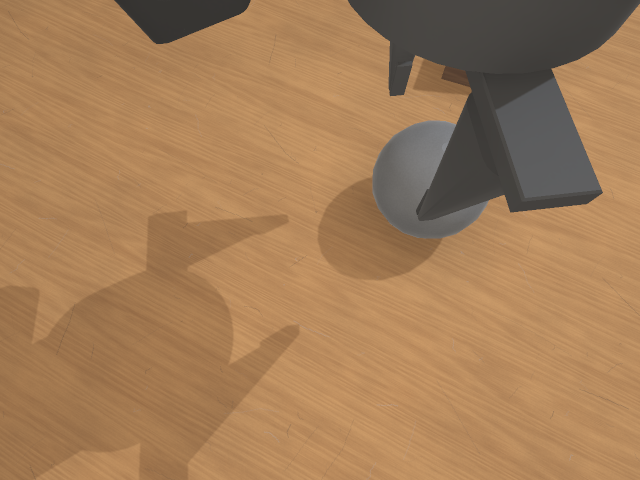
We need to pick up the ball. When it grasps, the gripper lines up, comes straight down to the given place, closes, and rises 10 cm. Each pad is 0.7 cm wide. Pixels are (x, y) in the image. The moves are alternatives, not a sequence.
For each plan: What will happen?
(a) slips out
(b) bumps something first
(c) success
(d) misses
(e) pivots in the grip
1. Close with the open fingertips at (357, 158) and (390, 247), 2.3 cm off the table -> a
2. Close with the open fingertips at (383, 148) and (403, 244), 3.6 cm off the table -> b
